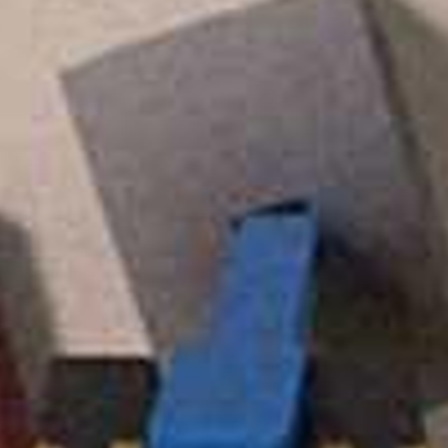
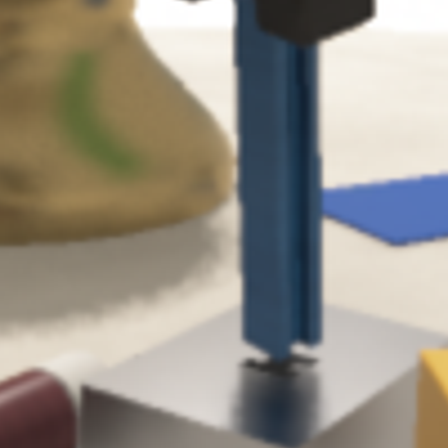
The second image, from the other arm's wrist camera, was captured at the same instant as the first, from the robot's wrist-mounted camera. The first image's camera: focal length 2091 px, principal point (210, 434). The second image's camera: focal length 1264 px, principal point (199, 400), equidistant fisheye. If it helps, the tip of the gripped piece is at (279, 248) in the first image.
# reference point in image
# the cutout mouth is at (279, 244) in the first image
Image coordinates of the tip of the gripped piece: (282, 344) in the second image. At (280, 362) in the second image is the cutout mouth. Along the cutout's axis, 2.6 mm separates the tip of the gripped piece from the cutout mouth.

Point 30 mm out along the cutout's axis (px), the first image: (248, 300)
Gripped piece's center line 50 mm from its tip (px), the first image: (237, 416)
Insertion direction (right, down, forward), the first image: [0.13, -0.26, 0.96]
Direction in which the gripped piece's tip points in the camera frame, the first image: [0.10, -0.35, 0.93]
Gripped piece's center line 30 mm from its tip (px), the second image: (278, 125)
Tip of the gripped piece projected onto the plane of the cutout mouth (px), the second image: (281, 362)
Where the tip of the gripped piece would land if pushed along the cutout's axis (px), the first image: (281, 244)

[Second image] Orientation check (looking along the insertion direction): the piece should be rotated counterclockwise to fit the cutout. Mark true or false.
True

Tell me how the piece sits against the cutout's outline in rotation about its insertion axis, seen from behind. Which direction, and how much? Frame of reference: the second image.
Clockwise, 19 degrees

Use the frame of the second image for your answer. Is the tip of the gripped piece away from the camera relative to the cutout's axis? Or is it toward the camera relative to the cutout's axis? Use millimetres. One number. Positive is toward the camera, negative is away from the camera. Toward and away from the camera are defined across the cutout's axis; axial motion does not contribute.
+0.2

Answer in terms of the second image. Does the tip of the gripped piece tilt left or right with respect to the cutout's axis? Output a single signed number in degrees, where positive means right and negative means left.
+3

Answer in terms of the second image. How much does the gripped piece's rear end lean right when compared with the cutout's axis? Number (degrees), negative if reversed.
-3

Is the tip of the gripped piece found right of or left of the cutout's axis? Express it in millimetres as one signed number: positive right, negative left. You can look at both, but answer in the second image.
+0.2

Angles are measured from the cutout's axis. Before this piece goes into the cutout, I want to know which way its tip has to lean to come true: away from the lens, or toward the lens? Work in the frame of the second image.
Toward the lens

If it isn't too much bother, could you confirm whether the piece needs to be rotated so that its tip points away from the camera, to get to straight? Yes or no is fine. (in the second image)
No
